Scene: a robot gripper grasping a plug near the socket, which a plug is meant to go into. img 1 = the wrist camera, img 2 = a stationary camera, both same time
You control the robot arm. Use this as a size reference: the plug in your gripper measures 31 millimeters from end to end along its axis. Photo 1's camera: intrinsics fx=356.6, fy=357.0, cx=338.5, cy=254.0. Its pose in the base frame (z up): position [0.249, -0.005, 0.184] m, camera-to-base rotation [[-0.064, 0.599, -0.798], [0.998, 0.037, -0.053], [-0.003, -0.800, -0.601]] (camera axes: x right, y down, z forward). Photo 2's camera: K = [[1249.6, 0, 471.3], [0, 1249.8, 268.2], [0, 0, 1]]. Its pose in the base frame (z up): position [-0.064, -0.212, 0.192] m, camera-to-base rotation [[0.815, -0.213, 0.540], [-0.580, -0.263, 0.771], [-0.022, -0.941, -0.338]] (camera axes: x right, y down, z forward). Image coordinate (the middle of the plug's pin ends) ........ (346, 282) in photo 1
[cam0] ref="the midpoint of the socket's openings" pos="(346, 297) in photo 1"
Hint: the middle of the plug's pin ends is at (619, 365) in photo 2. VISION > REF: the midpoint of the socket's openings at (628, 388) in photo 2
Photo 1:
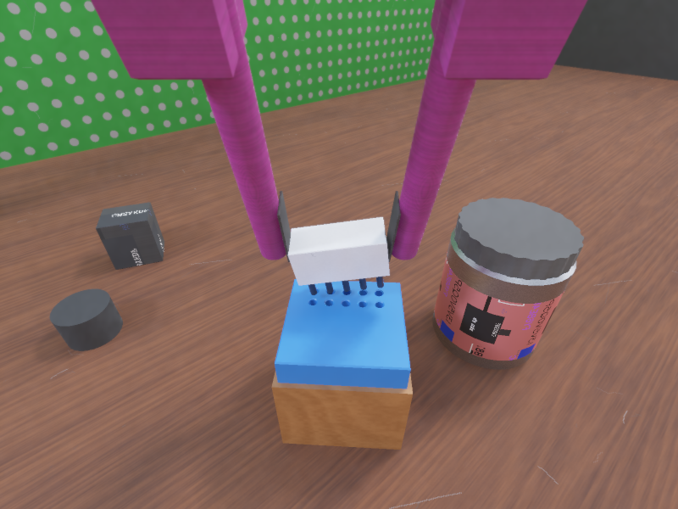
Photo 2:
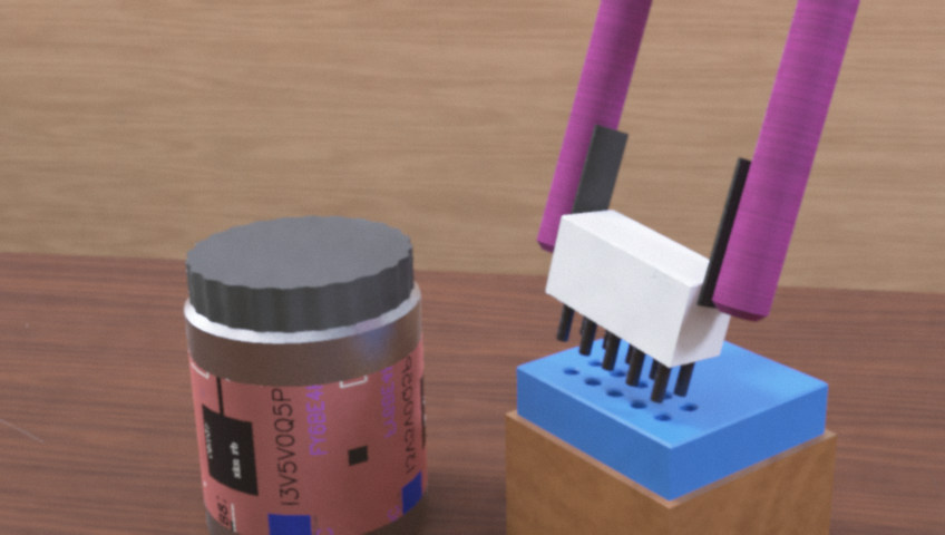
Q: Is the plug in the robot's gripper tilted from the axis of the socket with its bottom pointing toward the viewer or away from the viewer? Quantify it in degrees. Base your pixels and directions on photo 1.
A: Away, 8°
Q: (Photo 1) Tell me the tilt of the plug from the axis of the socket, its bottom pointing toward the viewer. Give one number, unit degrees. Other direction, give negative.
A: -8
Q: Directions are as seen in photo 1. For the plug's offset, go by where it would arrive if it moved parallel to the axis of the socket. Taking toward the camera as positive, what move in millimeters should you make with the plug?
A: 2.9 mm
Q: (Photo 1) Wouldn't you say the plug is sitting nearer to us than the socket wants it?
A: No
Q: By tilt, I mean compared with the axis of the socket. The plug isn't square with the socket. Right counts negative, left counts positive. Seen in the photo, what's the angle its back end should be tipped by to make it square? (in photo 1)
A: -9°
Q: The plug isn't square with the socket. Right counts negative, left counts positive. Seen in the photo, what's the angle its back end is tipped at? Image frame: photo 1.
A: 9°
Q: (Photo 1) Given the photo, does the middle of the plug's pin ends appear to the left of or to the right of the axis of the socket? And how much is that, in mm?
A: Right, 0.1 mm
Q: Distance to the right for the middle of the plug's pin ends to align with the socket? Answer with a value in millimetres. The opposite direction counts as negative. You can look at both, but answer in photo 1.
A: -0.1
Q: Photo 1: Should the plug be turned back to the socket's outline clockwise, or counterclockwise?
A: clockwise
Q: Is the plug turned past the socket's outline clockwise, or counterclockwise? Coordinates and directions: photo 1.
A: counterclockwise
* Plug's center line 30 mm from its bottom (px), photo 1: (336, 237)
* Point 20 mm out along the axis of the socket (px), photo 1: (346, 265)
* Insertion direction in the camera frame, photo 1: [0.00, 0.80, 0.60]
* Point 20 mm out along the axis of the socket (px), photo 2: (629, 310)
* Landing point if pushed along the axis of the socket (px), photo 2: (618, 391)
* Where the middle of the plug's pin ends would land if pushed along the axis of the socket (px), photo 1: (346, 293)
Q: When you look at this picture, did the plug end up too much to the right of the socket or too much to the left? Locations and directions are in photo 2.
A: left
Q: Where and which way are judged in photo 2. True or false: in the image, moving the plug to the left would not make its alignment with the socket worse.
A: False
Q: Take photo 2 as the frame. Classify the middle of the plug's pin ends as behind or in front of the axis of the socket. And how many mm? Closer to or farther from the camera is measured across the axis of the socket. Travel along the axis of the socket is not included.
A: In front, 2.0 mm
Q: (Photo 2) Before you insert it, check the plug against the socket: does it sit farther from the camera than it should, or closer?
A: Closer
